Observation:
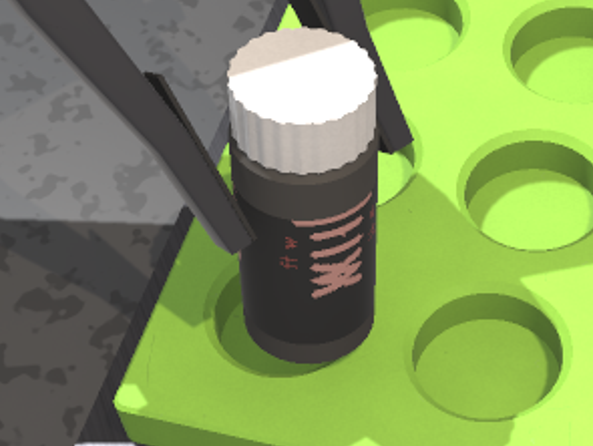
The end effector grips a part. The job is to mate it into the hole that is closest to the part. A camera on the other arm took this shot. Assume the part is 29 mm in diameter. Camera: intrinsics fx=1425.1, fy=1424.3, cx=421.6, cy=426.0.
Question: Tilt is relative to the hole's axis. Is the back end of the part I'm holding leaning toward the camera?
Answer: No.

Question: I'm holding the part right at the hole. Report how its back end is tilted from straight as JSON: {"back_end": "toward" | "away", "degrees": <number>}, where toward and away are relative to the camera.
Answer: {"back_end": "away", "degrees": 5}

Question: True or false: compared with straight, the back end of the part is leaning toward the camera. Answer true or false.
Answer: false

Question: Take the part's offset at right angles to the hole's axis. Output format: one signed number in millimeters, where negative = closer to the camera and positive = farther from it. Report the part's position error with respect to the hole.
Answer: -5.6

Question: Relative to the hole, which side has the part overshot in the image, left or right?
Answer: Right

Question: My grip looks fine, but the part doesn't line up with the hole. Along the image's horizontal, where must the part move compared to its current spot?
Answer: To the left of it.

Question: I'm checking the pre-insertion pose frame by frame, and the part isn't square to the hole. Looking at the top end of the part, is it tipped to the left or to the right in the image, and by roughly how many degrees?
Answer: To the right, about 6°
